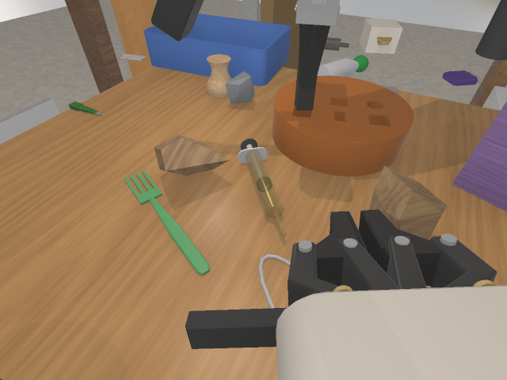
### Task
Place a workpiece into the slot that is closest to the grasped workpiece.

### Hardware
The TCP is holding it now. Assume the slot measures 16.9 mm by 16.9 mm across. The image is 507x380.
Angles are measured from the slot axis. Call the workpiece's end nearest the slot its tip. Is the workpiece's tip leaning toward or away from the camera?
It's leaning toward the camera.
